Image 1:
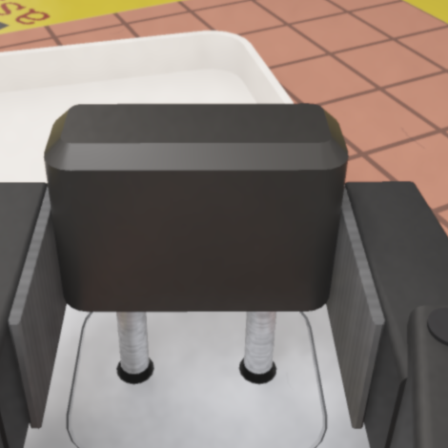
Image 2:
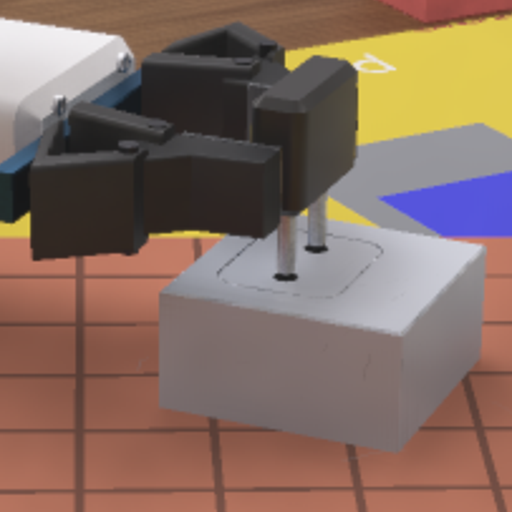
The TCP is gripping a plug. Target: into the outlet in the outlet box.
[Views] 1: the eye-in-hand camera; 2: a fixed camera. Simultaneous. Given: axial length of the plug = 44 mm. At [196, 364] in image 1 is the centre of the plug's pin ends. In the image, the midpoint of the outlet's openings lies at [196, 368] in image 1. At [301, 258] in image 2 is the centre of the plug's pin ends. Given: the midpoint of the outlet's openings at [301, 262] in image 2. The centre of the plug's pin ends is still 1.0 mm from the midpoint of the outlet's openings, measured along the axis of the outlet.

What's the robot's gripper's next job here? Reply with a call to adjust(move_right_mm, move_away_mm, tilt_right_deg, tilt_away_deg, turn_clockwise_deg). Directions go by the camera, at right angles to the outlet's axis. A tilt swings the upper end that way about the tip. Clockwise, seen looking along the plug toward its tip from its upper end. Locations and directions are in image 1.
adjust(0.0, 0.0, 0, 0, 0)
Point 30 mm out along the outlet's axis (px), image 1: [196, 218]
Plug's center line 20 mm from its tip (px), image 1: [196, 268]
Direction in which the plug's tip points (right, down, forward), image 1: [0.00, 0.84, 0.53]
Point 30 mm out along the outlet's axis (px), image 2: [304, 140]
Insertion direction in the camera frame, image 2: [-0.04, 0.91, 0.42]
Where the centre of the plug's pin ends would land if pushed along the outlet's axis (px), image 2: [301, 262]
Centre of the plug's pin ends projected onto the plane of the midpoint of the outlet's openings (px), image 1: [196, 368]
